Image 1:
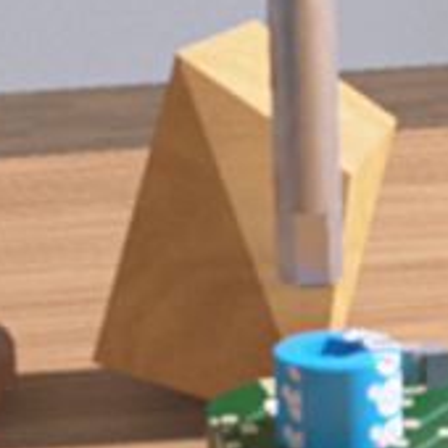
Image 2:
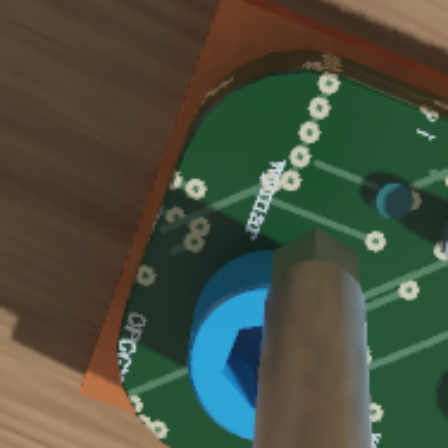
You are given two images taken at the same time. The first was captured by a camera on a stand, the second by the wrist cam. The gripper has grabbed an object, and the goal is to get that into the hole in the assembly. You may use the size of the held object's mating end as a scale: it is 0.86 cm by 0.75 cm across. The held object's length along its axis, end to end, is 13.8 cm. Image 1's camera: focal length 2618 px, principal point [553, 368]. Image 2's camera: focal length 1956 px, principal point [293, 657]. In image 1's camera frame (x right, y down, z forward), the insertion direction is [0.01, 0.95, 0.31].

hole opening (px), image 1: [335, 347]
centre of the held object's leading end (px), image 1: [310, 279]
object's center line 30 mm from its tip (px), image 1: [302, 51]
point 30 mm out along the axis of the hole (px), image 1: [326, 113]
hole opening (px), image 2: [270, 365]
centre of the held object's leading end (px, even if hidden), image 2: [315, 272]
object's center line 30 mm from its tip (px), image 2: [313, 396]
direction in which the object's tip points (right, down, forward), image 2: [0.02, -0.49, 0.87]
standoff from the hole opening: 6 mm
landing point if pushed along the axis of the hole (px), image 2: [315, 254]
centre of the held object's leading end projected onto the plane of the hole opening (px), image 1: [312, 322]

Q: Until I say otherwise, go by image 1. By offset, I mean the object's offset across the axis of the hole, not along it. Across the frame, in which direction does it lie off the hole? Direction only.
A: left

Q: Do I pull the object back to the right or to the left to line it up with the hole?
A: right

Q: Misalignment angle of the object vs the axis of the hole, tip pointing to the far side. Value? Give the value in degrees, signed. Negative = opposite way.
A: 1

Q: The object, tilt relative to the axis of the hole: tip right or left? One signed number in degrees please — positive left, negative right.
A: 0

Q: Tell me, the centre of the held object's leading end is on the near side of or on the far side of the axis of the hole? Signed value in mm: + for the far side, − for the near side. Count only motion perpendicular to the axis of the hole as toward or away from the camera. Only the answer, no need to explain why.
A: 11

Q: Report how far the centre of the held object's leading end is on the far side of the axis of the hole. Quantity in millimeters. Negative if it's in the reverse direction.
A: 11

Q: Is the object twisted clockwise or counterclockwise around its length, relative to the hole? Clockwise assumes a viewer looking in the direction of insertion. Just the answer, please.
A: counterclockwise

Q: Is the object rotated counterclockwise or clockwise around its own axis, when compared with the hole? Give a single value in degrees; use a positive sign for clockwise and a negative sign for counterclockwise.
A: -21

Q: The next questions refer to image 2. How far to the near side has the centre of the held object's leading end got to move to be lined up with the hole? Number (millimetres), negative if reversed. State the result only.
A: -11

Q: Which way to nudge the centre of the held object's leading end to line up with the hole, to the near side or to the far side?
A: far side

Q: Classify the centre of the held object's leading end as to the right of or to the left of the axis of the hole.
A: right

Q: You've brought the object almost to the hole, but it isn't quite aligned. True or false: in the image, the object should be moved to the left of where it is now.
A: True
